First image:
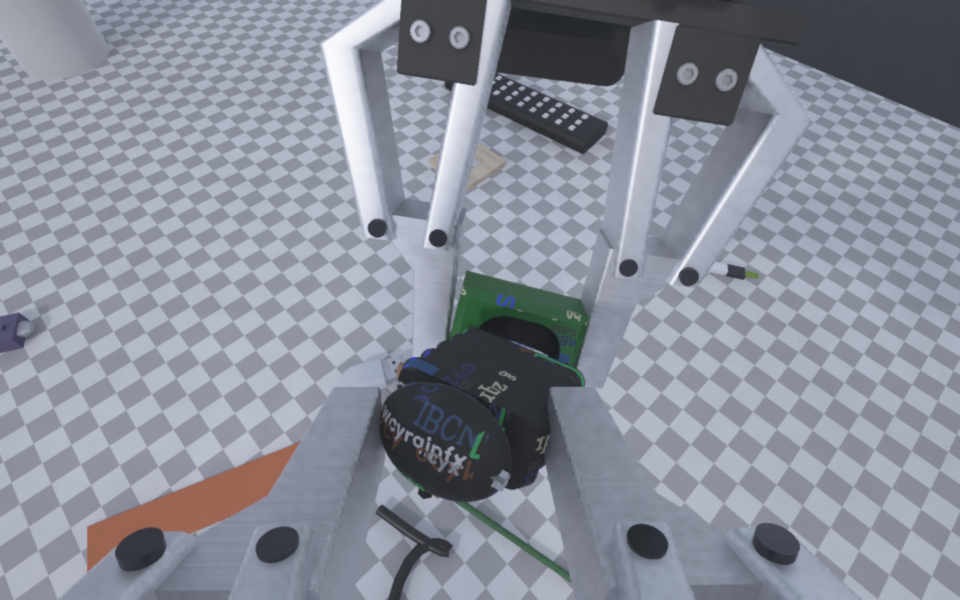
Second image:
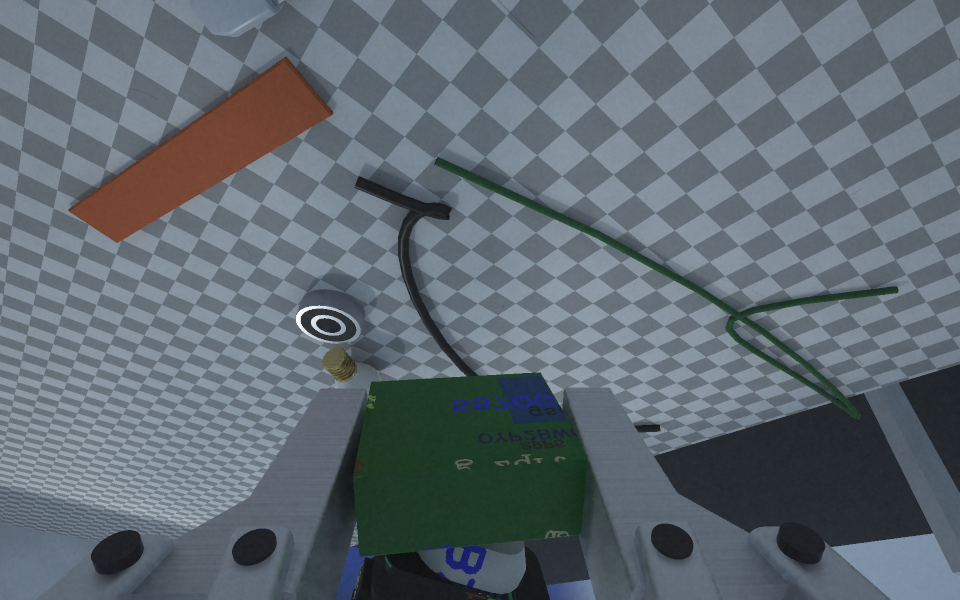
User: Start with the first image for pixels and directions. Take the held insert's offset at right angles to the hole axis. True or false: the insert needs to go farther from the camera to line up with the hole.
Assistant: False

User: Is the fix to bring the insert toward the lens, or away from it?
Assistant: Toward the lens, 2.5 mm.

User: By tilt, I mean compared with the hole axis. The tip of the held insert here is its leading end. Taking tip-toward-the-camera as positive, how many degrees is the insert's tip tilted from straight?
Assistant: -11 degrees

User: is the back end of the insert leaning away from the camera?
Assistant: no

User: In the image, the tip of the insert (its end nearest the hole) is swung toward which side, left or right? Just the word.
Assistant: right

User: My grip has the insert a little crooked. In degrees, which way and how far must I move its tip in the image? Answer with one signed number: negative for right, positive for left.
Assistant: 22°

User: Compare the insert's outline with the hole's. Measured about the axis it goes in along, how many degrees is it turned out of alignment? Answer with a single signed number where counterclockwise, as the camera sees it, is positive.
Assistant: +2 degrees

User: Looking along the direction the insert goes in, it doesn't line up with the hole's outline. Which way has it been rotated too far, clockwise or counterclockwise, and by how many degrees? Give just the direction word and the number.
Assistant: counterclockwise 2

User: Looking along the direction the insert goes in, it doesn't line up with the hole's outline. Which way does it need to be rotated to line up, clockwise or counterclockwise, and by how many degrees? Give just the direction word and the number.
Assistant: clockwise 2

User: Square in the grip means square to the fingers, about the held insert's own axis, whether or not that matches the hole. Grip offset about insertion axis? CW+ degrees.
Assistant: +14°

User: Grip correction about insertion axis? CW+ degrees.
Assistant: -14°

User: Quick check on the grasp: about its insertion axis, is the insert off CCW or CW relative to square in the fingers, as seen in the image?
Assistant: CW

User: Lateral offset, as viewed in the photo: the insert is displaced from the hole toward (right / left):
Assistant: Right

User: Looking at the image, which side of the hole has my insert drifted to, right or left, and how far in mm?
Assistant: Right, 1.8 mm

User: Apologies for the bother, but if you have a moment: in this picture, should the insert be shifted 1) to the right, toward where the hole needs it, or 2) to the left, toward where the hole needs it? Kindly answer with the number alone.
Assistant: 2
